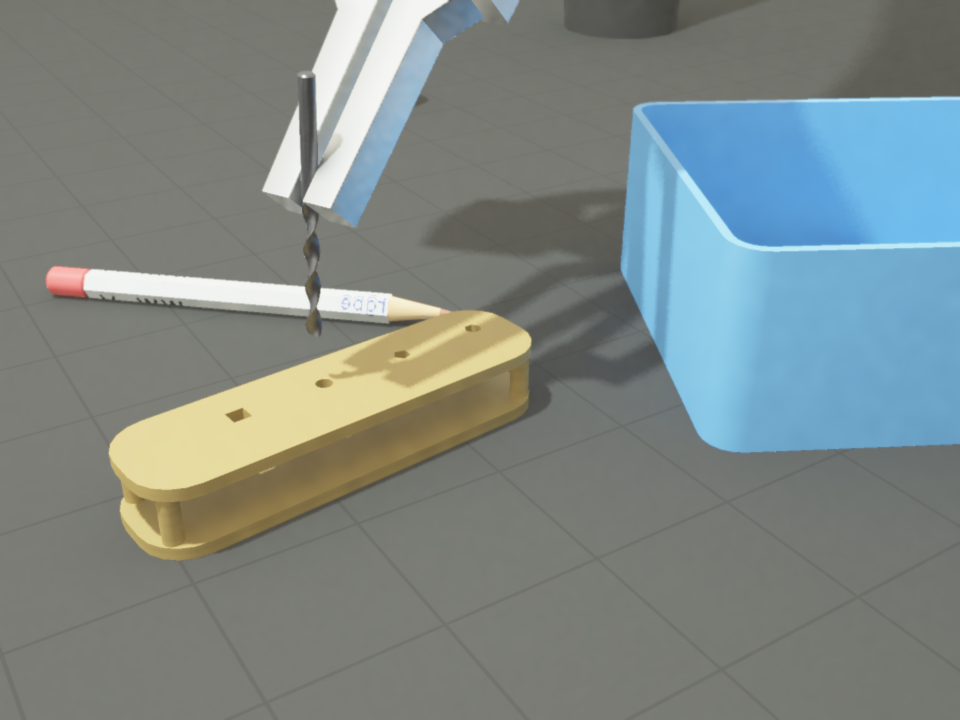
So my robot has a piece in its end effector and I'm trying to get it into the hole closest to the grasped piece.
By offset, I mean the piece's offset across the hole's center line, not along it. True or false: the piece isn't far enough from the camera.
False

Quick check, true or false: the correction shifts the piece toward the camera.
True

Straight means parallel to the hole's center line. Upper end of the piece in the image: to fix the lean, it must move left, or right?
left

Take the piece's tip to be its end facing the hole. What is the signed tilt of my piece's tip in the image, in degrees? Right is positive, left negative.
-2°

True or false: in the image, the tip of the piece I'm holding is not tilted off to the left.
False

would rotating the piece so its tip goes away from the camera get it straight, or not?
no

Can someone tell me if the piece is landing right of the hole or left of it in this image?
It's landing left of it.

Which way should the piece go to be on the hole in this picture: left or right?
right

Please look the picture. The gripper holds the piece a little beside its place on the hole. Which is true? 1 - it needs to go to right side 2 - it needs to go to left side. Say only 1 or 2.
1
